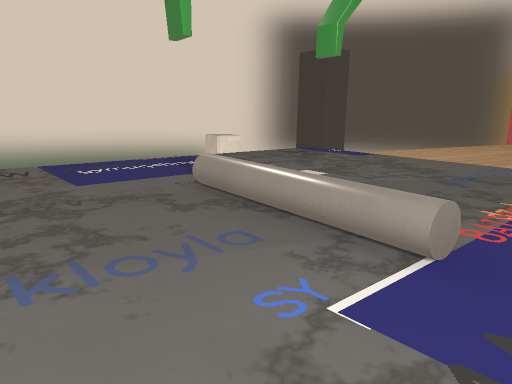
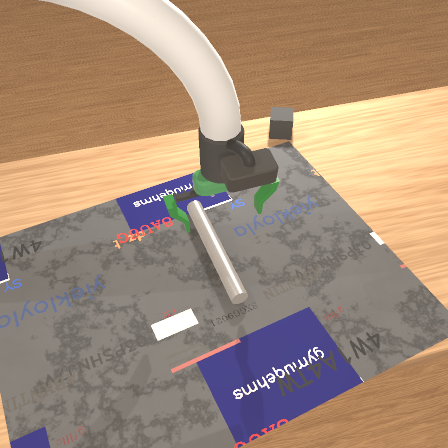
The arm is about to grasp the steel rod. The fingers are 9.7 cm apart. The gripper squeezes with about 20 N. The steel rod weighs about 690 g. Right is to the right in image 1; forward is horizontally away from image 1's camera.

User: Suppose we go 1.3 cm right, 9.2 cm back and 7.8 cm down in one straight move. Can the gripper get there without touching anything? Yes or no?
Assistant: No
